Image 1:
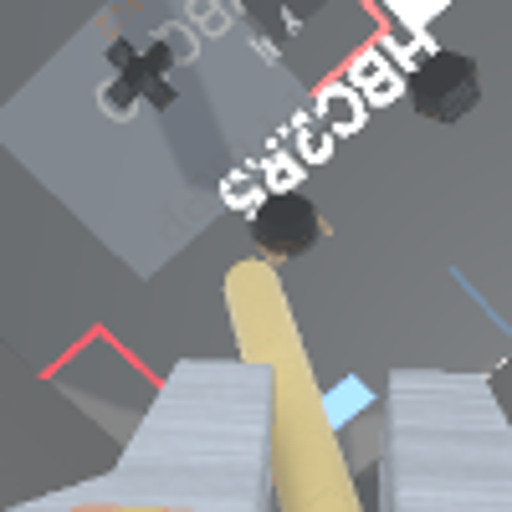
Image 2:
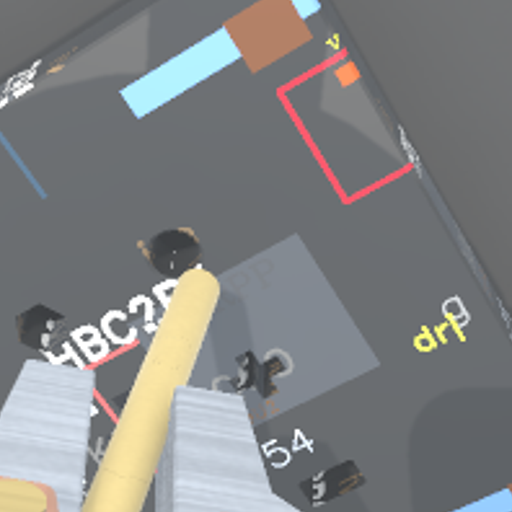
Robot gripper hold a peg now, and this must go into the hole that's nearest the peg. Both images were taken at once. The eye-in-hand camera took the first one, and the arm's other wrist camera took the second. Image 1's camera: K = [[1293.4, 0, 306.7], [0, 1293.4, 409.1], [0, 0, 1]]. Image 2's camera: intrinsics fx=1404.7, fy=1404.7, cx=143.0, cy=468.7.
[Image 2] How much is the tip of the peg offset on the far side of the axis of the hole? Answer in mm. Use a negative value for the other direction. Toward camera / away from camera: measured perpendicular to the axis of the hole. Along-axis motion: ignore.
-1.5

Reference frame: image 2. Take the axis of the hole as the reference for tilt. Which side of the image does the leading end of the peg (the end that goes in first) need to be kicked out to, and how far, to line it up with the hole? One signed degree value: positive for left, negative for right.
7°

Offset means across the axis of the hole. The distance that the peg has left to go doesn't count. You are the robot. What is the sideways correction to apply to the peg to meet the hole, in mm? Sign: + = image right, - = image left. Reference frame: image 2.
-3.0 mm

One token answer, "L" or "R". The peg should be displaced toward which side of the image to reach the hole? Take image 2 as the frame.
L
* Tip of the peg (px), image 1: [251, 285]
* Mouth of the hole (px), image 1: [284, 225]
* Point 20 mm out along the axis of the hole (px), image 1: [291, 321]
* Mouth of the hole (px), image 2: [174, 255]
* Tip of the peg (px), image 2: [198, 288]
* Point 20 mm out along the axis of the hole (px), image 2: [159, 348]
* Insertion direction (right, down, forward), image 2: [0.09, -0.57, 0.81]
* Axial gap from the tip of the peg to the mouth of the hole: 9.5 mm
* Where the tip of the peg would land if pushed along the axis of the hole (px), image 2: [203, 247]
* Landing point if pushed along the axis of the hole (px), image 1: [251, 242]

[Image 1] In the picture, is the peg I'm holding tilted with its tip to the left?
Yes

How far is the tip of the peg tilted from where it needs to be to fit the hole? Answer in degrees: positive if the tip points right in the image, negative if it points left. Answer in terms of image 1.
-7°
